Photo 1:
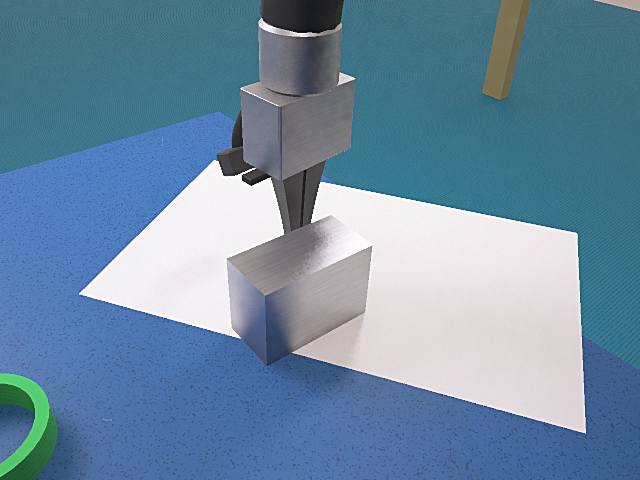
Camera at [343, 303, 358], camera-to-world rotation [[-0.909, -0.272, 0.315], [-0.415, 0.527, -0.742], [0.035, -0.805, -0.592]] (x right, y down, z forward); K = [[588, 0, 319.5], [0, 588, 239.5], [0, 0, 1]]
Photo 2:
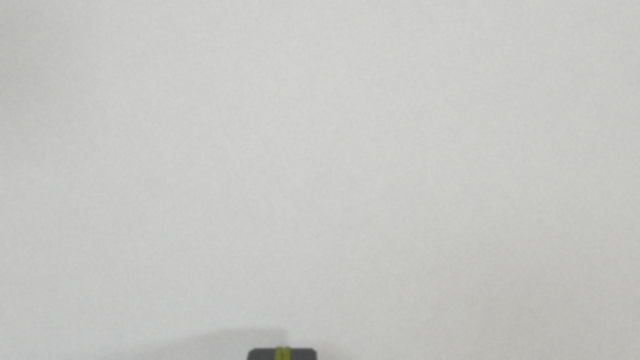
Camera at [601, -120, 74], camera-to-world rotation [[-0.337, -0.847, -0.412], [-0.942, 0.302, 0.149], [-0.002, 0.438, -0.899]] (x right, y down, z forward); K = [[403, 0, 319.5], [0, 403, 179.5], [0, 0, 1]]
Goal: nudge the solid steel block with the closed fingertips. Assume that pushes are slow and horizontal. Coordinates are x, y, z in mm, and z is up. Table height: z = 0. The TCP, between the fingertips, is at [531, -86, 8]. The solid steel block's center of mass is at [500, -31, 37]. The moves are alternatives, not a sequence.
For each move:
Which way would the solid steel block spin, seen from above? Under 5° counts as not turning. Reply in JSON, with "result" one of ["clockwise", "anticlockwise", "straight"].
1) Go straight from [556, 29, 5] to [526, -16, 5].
{"result": "clockwise"}
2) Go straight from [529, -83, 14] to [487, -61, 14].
{"result": "clockwise"}
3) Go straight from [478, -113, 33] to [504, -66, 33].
{"result": "anticlockwise"}
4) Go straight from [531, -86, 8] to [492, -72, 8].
{"result": "clockwise"}
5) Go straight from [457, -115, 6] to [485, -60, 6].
{"result": "straight"}
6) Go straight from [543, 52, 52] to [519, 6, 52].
{"result": "straight"}
